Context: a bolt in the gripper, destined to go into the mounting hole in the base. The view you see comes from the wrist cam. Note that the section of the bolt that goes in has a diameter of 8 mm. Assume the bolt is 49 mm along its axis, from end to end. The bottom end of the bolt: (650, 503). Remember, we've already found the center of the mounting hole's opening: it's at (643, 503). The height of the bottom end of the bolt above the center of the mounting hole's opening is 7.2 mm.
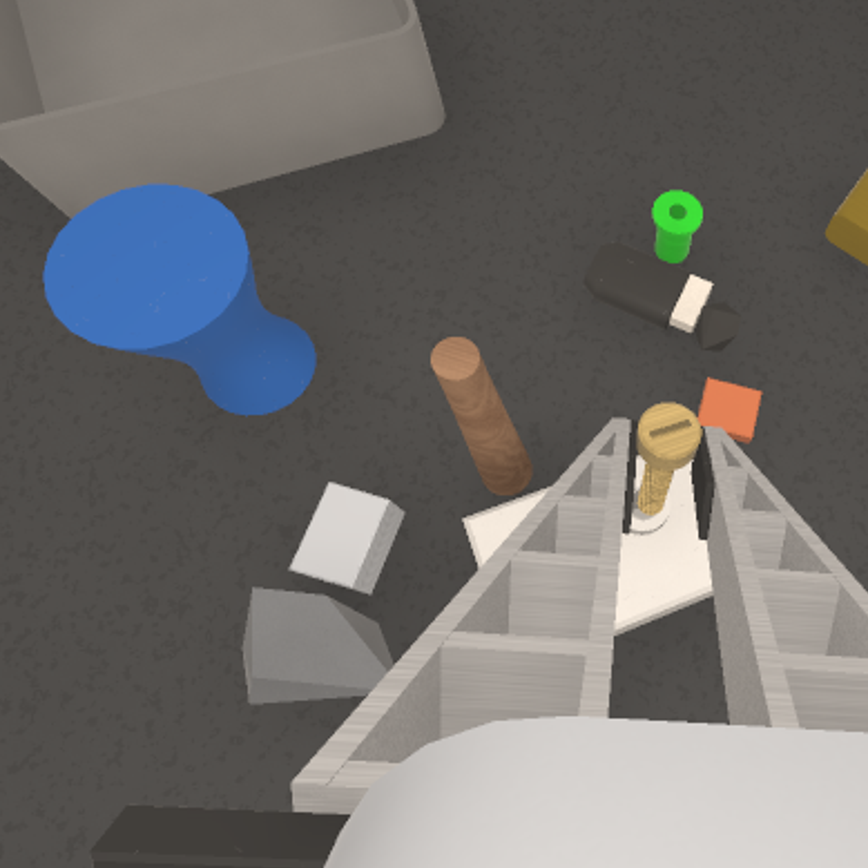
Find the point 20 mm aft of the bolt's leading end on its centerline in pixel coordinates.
(657, 476)
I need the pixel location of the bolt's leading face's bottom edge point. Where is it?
(650, 515)
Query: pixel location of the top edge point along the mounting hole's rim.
(643, 489)
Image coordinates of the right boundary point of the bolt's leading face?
(663, 503)
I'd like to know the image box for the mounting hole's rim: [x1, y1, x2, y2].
[628, 489, 657, 518]
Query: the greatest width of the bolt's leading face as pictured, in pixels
26
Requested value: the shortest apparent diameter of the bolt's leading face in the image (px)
24
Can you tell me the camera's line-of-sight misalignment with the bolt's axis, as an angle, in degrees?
22
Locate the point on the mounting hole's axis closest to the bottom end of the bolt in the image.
(644, 498)
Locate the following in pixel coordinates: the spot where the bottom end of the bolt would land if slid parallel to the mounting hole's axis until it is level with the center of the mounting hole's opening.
(649, 508)
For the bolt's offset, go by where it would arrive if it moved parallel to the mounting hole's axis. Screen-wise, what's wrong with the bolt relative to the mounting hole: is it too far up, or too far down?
It's too far down on the screen.
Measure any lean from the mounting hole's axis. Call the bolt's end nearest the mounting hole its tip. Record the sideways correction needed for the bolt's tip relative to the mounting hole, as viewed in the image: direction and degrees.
Right, 2°
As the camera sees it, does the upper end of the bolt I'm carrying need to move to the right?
No
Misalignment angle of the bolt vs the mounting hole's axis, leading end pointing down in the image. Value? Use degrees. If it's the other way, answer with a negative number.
9
